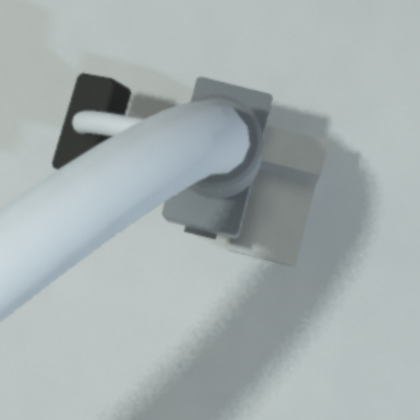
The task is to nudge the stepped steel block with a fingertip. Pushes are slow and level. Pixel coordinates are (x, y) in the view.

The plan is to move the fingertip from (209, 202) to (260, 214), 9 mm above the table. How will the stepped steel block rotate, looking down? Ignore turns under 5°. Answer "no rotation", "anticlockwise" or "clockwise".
anticlockwise
